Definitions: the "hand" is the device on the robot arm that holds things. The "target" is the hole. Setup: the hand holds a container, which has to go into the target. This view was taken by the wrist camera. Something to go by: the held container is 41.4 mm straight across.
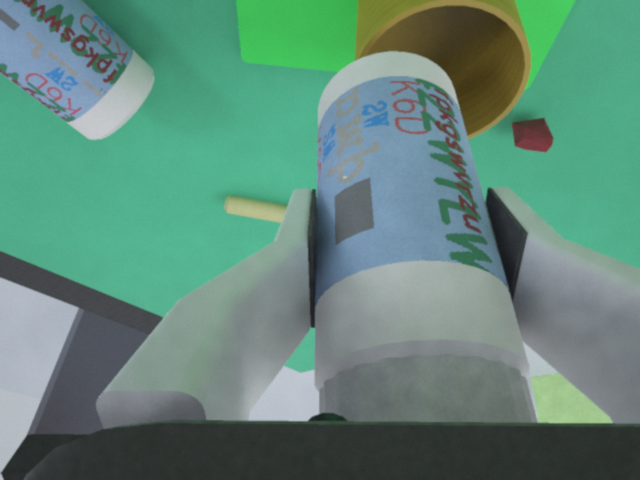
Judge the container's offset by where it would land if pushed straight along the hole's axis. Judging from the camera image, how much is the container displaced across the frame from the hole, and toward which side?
16.7 mm toward the left
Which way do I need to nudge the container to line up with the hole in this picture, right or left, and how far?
Right, 16.7 mm
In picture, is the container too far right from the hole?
No
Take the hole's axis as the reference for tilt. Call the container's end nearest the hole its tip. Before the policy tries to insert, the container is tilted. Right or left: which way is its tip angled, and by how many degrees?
Left, 4.2 degrees
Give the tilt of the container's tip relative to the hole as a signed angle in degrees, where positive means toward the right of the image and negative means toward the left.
-4.2°
